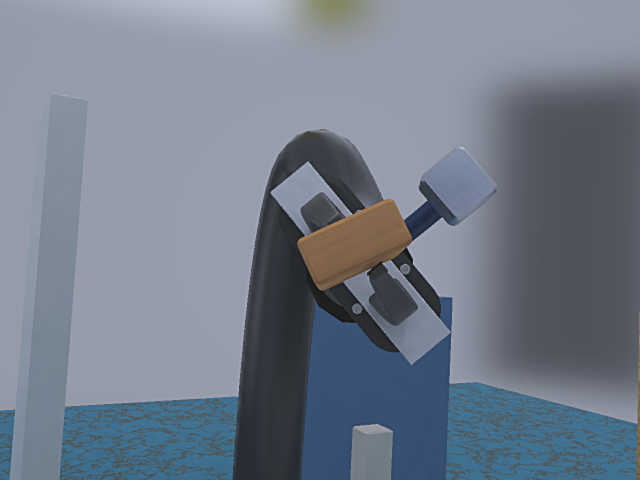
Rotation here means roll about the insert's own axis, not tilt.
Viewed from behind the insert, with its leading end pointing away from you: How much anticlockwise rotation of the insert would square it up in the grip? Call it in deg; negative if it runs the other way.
-14.5
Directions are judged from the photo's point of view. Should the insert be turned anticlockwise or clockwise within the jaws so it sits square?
Anticlockwise
